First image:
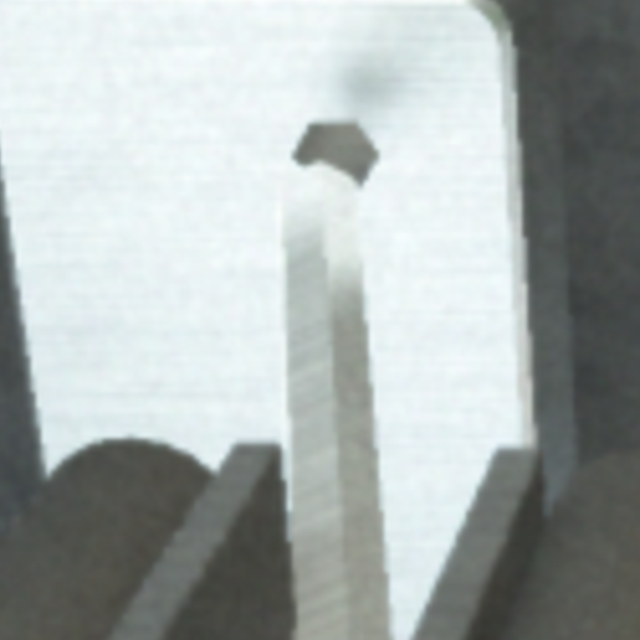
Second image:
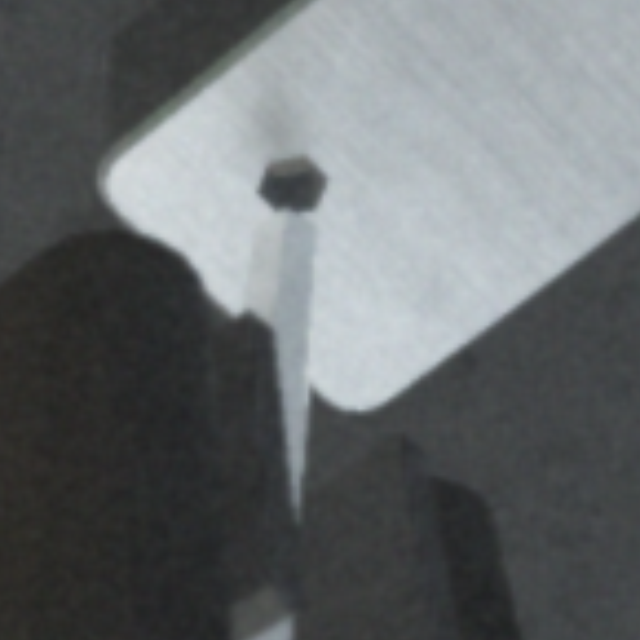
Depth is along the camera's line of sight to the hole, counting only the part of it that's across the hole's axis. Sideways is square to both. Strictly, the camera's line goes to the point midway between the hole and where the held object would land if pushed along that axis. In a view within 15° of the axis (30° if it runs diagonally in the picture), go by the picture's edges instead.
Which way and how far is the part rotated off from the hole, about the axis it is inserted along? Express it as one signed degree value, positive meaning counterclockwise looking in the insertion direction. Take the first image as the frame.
+19°

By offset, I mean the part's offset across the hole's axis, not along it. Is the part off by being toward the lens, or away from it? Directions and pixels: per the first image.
Toward the lens, 1 mm.

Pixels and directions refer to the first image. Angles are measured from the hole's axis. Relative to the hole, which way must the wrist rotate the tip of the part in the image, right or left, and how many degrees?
Right, 14 degrees

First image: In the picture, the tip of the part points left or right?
left
